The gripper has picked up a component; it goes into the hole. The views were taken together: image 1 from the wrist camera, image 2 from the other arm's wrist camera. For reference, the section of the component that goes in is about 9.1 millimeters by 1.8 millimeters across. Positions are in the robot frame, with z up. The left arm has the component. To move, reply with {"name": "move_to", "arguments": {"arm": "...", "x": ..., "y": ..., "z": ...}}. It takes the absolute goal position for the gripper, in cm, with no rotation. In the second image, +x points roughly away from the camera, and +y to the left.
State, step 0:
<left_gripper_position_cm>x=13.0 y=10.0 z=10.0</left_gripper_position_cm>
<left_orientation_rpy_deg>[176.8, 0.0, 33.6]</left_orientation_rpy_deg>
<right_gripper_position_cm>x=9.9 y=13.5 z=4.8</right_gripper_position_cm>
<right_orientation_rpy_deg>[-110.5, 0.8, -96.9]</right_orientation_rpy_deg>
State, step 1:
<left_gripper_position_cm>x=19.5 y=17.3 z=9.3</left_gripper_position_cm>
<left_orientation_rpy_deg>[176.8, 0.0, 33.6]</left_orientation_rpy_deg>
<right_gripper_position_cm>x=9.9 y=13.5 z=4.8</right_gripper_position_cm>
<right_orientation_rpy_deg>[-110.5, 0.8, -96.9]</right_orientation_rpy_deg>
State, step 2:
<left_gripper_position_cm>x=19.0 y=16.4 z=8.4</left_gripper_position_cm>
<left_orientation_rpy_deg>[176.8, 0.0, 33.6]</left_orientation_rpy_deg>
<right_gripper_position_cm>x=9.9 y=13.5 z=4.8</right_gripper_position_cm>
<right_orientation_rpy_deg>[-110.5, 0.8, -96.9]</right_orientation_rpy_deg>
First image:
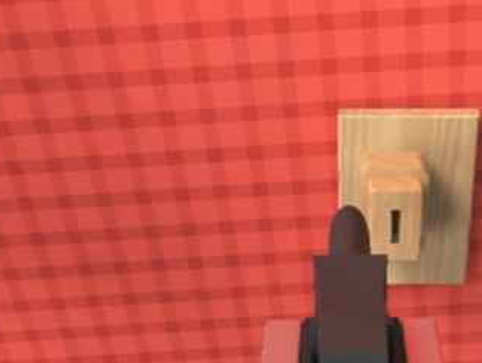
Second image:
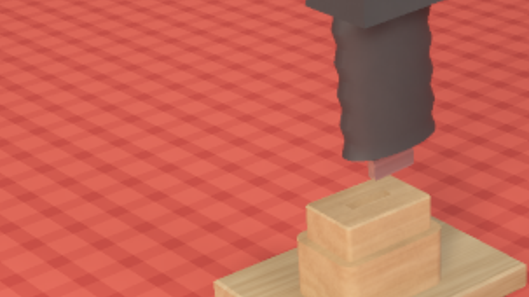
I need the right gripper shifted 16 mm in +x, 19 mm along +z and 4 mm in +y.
{"name": "move_to", "arguments": {"arm": "right", "x": 11.5, "y": 13.9, "z": 6.7}}
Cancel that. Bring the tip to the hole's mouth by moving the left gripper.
{"name": "move_to", "arguments": {"arm": "left", "x": 20.3, "y": 16.7, "z": 7.2}}
